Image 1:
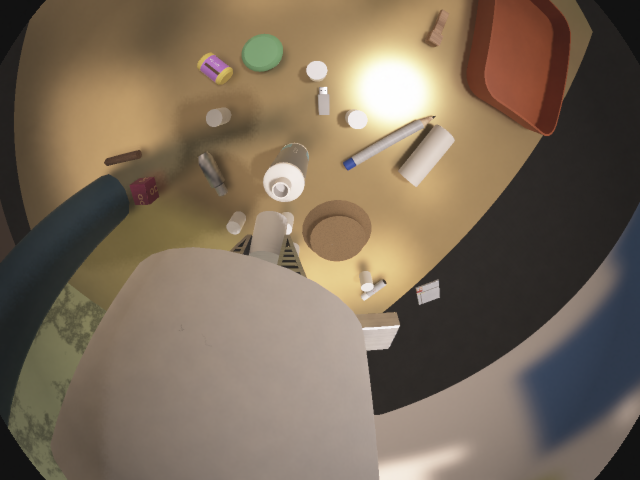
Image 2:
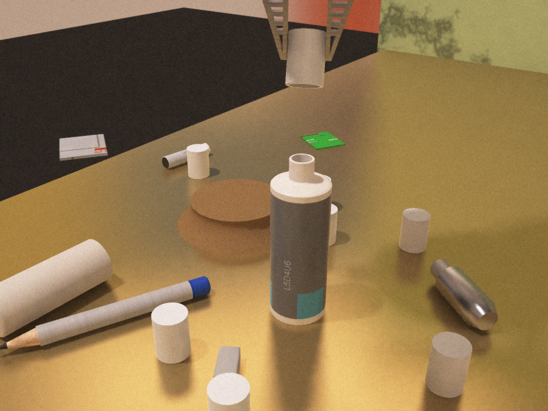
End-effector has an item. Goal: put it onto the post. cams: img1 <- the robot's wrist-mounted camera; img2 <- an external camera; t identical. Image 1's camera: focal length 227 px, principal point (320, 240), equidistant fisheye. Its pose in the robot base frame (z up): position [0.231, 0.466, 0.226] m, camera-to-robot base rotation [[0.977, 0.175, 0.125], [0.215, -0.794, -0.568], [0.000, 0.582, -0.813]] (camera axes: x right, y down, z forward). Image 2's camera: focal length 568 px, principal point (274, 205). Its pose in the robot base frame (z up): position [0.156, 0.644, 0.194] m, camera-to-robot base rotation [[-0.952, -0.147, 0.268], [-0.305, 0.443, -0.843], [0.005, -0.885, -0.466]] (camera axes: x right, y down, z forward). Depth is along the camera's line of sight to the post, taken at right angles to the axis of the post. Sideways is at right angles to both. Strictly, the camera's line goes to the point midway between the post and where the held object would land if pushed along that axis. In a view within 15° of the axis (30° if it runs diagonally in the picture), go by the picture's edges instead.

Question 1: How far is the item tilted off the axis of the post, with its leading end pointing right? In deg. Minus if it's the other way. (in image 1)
-8

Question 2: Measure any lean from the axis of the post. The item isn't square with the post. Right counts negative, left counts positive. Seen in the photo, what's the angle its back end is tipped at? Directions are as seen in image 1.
-8°

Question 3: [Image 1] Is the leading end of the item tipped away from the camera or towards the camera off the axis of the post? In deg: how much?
22 degrees towards

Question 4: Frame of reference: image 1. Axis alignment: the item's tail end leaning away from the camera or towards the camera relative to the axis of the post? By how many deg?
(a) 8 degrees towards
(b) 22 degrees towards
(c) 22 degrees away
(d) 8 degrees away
c

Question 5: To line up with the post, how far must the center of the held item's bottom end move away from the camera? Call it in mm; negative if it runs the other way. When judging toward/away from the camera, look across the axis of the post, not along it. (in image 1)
-2.5

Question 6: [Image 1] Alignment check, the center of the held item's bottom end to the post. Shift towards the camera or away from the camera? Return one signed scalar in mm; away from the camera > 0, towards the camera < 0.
-2.5
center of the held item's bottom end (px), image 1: (271, 220)
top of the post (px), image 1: (280, 190)
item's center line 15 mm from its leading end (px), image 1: (268, 244)
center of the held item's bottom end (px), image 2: (304, 86)
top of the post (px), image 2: (302, 158)
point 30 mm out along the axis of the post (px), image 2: (303, 96)
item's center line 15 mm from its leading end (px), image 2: (306, 52)
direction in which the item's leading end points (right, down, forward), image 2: [-0.06, 0.99, 0.09]
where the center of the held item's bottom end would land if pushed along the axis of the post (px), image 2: (302, 156)
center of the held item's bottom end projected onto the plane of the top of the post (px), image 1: (281, 194)

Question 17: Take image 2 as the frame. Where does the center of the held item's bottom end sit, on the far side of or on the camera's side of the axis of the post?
far side

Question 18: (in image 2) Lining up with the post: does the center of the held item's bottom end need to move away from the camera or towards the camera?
towards
